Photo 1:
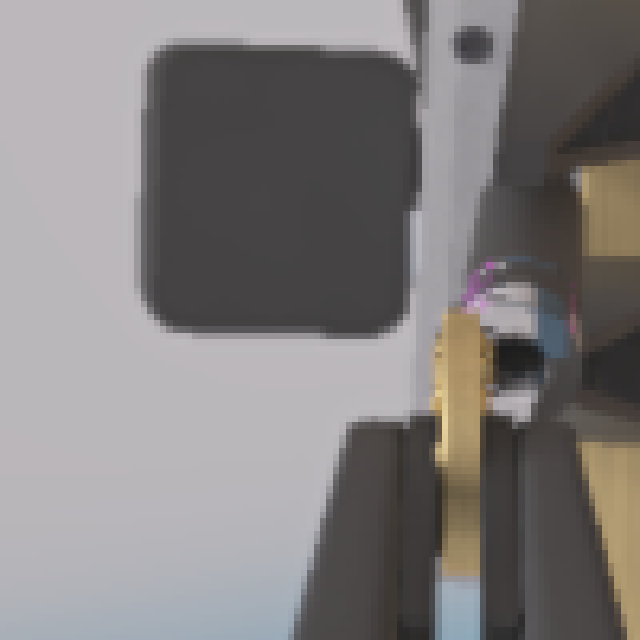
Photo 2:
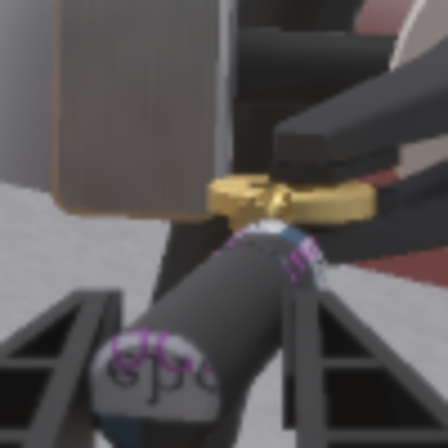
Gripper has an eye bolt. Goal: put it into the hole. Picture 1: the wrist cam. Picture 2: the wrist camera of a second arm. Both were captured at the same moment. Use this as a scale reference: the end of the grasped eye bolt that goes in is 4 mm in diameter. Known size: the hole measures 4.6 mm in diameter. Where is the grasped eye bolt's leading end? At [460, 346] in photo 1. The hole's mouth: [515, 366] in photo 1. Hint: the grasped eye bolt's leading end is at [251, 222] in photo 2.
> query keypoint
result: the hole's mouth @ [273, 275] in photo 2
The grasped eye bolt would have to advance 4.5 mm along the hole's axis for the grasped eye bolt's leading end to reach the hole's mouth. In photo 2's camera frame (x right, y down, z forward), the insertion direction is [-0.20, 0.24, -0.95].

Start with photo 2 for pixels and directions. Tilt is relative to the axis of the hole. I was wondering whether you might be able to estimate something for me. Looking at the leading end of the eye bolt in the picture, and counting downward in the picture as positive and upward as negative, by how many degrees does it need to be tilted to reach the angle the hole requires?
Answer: +3°
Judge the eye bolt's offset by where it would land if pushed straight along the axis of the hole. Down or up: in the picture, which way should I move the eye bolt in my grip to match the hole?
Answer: down
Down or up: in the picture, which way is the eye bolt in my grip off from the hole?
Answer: up
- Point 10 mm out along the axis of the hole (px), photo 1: [510, 416]
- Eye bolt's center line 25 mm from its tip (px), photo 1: [460, 482]
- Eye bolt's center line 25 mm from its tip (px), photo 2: [304, 190]
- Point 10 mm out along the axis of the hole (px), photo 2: [295, 252]
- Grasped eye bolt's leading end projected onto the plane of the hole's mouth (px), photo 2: [240, 231]
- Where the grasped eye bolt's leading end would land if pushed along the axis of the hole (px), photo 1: [464, 325]
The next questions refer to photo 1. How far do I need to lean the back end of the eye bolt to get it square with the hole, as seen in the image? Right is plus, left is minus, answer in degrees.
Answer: -3°
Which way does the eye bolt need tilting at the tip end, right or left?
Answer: Right
